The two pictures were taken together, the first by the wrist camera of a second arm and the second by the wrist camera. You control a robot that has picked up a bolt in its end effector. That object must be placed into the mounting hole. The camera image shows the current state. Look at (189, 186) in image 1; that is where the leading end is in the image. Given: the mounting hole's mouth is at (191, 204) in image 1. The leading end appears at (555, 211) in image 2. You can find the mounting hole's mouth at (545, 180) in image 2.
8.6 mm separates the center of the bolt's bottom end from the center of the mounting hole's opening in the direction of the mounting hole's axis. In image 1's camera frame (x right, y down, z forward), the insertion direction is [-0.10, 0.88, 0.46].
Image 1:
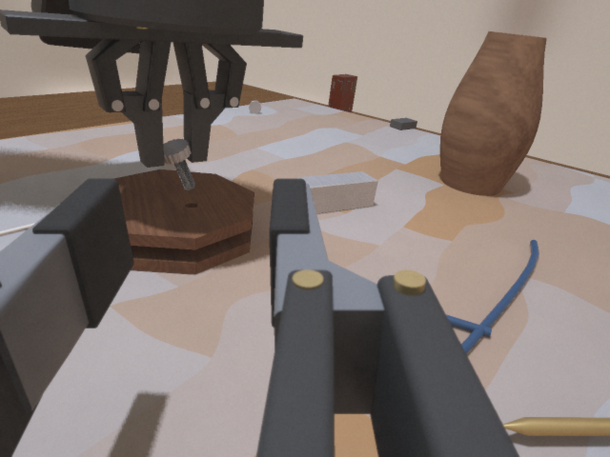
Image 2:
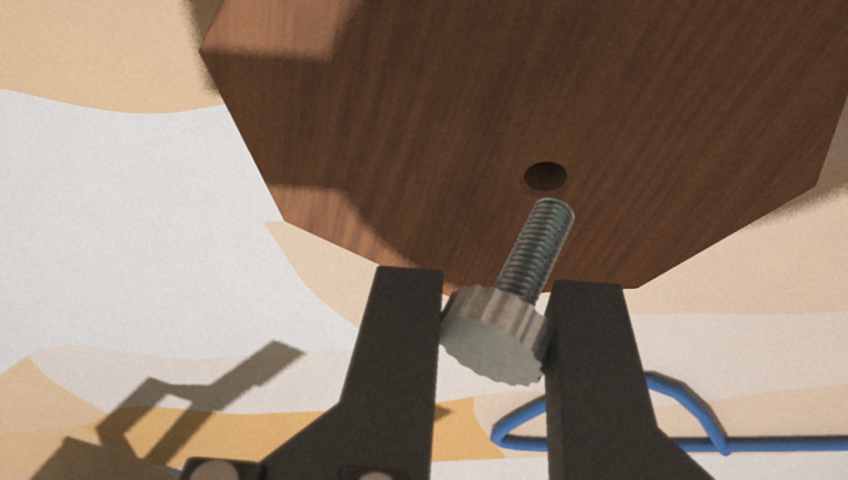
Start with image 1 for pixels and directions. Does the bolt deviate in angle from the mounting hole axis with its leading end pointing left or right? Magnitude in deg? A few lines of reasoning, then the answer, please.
Leading end at (189, 186)
20 mm back along its center line: (176, 154)
If it were straight, that would be at (189, 148)
The difference has a component of 13.4 px left
At about 2.13 px/mm, that's 13.4 / 2.13 = 6.3 mm
Its rear end leans asin(6.3 / 20) = 18° that way, so its leading end points right
=> right, 18°

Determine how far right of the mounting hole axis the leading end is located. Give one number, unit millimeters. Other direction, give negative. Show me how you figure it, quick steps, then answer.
Leading end at (189, 186), mounting hole at (191, 204)
Gap along the axis ≈ 8.6 mm
Pushed straight in, it lands at (190, 202)
Its miss has a component of 1.3 px left
Scale that way ≈ 1.98 px/mm
Offset = 1.3 / 1.98 = 0.7 mm
=> -0.7

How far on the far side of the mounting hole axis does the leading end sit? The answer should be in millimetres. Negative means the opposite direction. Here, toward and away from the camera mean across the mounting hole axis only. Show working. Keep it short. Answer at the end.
Image 1: leading end at (189, 186), mounting hole at (191, 204)
Image 2: leading end at (555, 211), mounting hole at (545, 180)
Let g be the gap along the axis, d the offset away from image 1's camera, and s the offset to the right in image 1
s ≈ -0.7 mm
In image 1 it looks 9.0 mm out along the axis: 0.91 g + 0.41 d = 9.0
In image 2 it looks 4.4 mm out along the axis: 0.72 g - 0.57 d + 0.39 s = 4.4
Solving: g = 8.7 mm, d = 2.7 mm
=> 2.7

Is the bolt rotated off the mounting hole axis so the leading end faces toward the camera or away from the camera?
away

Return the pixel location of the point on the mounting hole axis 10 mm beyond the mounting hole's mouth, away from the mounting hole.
(191, 186)

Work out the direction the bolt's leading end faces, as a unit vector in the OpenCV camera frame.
[0.17, 0.71, 0.68]

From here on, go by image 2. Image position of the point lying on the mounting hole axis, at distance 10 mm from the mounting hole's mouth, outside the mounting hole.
(548, 231)

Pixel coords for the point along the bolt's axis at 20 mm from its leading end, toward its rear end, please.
(499, 325)

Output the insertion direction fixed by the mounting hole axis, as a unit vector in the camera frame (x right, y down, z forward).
[0.07, -0.77, 0.63]

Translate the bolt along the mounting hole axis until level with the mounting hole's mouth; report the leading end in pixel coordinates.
(552, 167)

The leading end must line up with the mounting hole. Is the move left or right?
left
